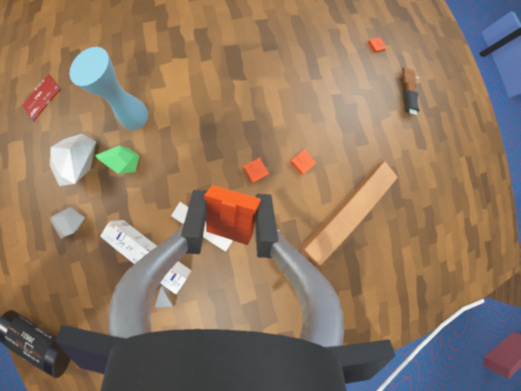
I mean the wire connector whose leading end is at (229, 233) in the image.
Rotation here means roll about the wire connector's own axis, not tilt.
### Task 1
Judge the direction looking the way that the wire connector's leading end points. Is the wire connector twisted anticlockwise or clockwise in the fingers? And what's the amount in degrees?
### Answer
Clockwise, 19 deg
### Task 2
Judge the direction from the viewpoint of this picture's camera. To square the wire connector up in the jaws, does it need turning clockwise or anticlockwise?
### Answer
Anticlockwise
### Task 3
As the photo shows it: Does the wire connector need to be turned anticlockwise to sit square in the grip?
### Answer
Yes
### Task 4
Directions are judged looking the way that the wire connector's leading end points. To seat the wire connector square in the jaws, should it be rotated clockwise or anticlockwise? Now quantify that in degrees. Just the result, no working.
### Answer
Anticlockwise, 19 deg
